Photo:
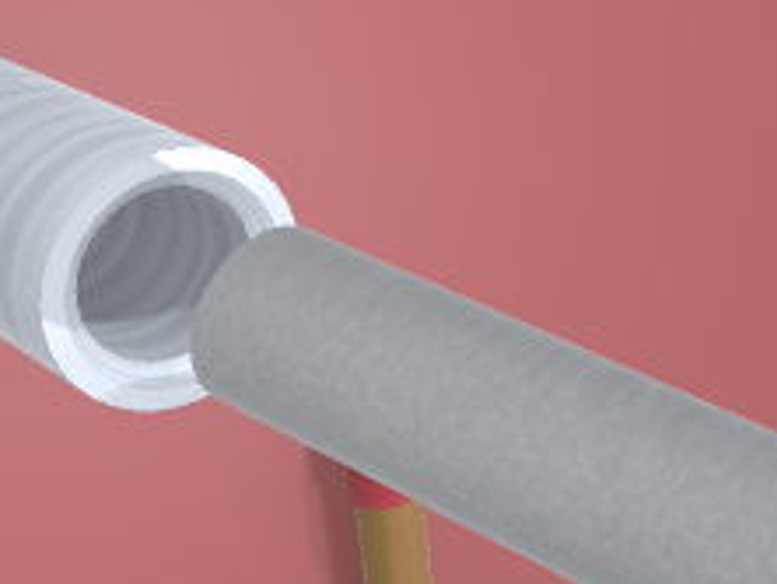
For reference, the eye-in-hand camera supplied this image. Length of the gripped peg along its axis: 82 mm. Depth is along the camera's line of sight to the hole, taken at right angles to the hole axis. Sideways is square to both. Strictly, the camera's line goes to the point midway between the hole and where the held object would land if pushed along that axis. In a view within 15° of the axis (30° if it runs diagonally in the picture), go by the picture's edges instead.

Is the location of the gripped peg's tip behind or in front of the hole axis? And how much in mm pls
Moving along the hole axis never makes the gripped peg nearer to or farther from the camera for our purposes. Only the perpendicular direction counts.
0 mm

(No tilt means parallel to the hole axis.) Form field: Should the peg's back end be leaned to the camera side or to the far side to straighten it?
The back end should be leaned 12.6° to the camera side.

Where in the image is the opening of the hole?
(179, 280)

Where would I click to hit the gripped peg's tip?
(266, 314)

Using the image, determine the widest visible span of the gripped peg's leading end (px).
192 px

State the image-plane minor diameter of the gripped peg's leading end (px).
123 px

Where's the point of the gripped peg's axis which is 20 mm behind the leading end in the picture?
(491, 420)

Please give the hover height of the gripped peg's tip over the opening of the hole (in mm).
10 mm

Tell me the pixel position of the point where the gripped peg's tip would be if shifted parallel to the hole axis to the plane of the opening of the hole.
(189, 274)
